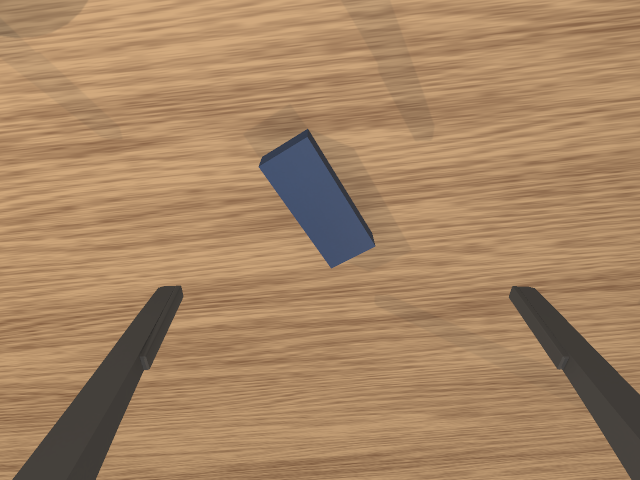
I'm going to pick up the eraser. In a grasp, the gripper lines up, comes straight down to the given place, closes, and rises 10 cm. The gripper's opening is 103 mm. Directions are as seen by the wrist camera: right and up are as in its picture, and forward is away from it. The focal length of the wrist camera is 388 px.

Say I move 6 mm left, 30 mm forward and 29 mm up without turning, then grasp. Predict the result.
It's held firmly, and lifts cleanly.

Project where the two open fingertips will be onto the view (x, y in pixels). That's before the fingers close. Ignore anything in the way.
[193, 205] and [456, 206]
